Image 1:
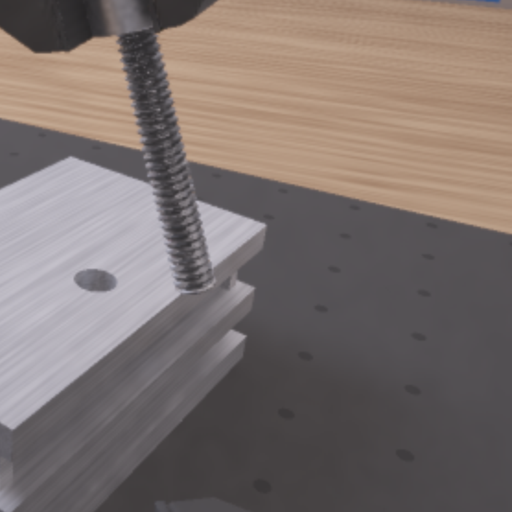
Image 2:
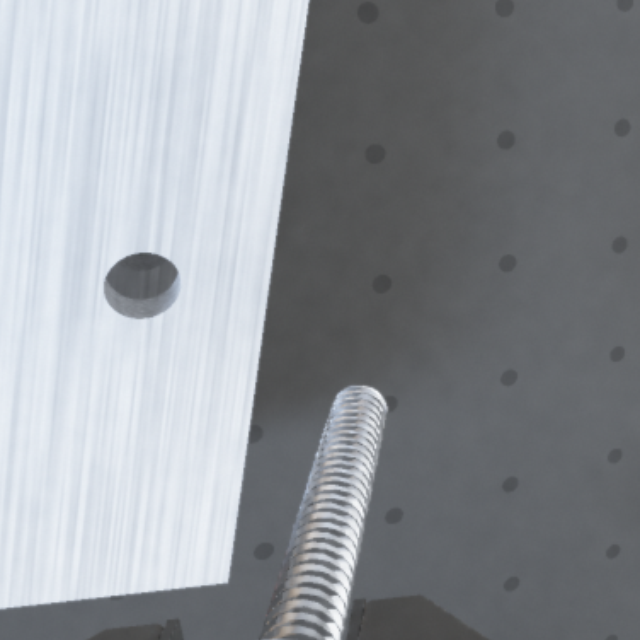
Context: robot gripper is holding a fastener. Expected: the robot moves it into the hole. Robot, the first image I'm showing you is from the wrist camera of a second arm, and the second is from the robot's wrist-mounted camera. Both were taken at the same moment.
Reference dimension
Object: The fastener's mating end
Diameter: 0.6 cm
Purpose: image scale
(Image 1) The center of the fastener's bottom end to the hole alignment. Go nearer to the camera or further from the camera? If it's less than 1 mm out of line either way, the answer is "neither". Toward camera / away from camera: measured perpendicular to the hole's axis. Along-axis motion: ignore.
further
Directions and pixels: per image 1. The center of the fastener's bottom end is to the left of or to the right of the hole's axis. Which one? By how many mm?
right, 15.5 mm
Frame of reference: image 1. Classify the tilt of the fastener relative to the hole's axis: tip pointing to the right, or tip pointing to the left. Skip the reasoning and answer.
right
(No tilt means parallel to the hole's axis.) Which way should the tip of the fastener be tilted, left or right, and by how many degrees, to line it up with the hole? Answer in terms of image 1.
Left, 19.1 degrees
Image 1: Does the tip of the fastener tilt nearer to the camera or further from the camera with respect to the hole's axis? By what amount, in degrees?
nearer, 5.7°
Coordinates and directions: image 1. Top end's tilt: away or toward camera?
away
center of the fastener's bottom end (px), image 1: (195, 286)
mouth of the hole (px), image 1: (95, 280)
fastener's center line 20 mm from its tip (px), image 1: (164, 155)
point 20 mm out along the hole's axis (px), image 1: (105, 175)
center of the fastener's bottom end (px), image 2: (359, 407)
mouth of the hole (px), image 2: (142, 285)
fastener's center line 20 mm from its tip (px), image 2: (329, 529)
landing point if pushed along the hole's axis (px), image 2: (337, 357)
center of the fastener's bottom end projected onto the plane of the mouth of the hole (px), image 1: (185, 357)
